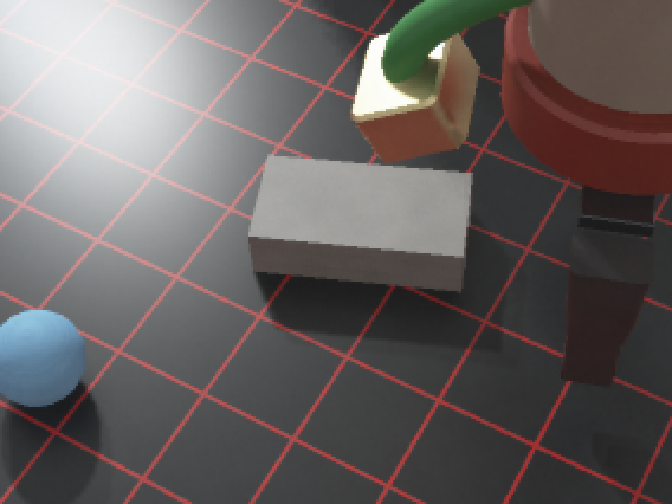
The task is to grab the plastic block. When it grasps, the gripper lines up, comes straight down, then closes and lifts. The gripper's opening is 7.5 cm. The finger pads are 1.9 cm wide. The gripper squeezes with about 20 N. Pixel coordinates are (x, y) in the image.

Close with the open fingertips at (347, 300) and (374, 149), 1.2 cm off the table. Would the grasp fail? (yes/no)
no
